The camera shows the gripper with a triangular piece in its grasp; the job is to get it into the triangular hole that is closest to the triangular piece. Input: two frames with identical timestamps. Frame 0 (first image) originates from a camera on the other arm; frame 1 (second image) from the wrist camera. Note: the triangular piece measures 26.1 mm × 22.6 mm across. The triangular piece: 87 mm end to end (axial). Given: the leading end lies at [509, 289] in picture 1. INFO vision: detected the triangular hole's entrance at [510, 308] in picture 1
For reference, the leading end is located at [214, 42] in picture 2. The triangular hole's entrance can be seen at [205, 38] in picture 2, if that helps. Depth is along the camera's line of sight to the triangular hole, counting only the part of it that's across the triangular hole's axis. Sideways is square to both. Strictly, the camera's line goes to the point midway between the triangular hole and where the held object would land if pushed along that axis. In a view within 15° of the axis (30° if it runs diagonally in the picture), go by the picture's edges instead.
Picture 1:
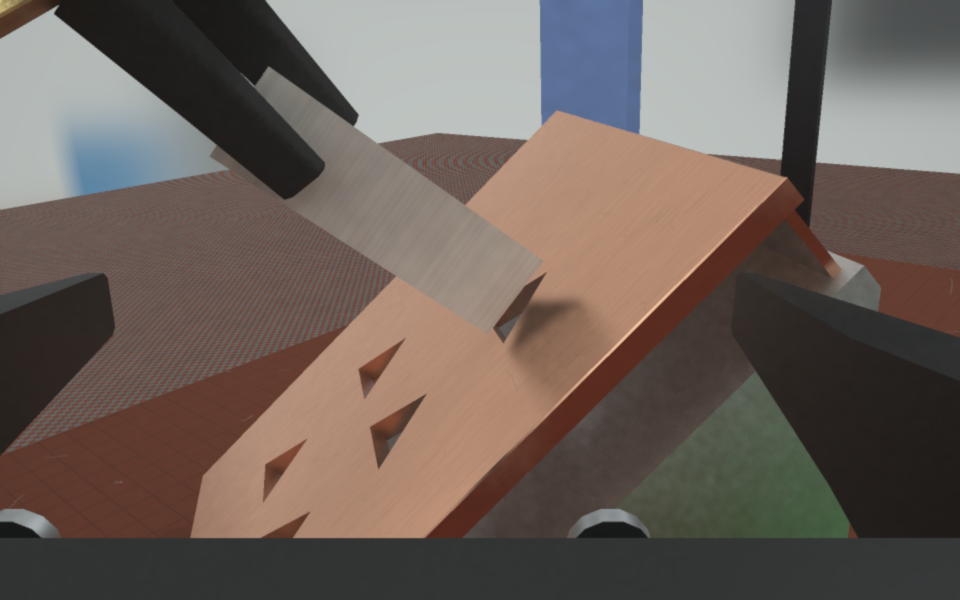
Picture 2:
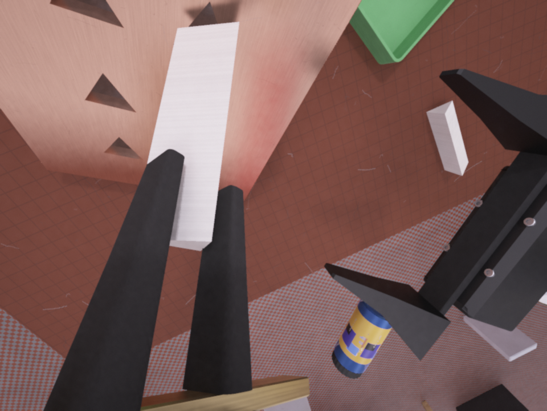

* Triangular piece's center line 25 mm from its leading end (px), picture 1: [440, 242]
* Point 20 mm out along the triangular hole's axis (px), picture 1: [464, 265]
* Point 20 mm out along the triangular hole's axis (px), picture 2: [199, 68]
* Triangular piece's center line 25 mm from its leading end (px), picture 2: [206, 89]
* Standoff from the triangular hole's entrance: 6.6 mm
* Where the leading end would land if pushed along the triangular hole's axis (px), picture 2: [216, 32]
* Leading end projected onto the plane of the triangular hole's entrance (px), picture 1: [524, 303]
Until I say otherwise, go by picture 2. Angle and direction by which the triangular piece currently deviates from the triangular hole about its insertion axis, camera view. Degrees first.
32° clockwise
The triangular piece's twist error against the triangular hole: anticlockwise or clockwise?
The twist error is clockwise.
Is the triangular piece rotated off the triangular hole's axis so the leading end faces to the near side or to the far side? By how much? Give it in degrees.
9° to the near side
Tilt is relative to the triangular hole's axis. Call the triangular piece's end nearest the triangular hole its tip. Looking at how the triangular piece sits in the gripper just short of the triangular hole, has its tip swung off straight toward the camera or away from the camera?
Its tip has swung 9° toward the camera.
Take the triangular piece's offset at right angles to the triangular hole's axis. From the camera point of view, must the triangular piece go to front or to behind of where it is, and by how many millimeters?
To behind, 4.3 mm
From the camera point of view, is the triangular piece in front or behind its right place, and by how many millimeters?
In front, 4.3 mm
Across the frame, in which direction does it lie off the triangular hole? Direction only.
right
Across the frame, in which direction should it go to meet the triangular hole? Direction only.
left
